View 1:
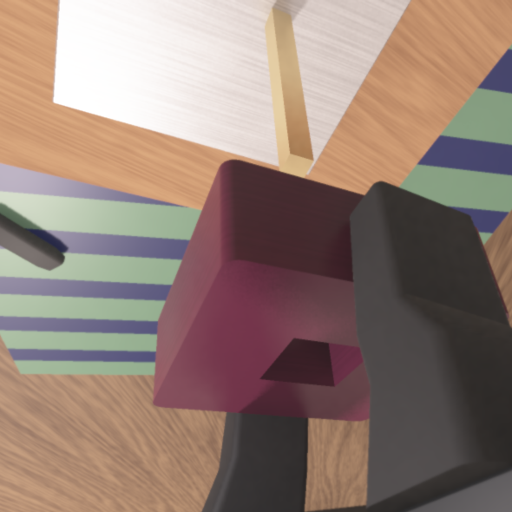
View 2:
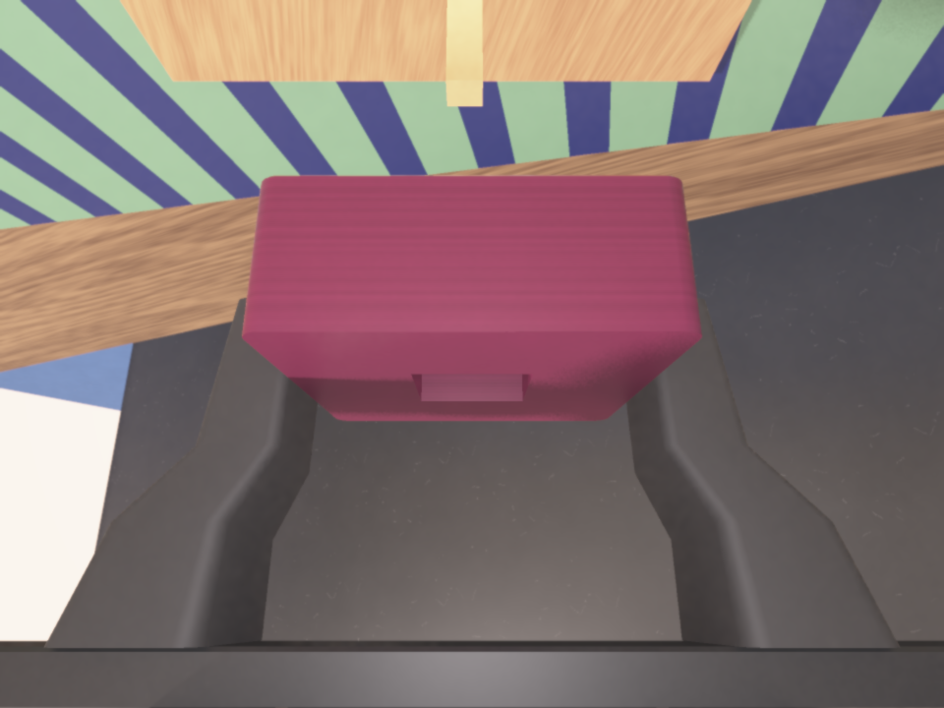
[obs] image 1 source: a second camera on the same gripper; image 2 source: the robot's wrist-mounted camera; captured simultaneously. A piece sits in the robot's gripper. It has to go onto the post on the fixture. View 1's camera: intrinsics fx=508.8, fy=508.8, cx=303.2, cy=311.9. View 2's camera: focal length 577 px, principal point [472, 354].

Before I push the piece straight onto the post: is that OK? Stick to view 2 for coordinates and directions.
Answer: Yes. It's lined up and straight, so slide it straight on.
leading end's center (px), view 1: [305, 279]
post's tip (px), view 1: [296, 167]
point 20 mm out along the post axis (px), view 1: [305, 232]
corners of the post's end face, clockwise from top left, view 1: [289, 153], [314, 160], [303, 179], [279, 173]
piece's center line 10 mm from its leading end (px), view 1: [311, 323]
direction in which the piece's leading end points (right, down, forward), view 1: [-0.10, -0.84, 0.53]
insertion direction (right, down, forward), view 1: [-0.10, -0.84, 0.53]
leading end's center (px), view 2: [471, 268]
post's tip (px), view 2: [464, 93]
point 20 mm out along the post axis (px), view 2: [464, 195]
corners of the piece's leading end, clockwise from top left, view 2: [254, 173], [688, 173], [598, 324], [345, 324]
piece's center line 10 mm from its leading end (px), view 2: [471, 332]
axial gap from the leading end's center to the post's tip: 33.8 mm
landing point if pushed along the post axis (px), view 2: [471, 84]
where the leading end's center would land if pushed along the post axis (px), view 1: [291, 160]
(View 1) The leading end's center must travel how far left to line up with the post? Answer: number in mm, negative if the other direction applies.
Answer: -1.1
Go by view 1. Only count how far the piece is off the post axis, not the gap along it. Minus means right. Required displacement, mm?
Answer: -1.1 mm
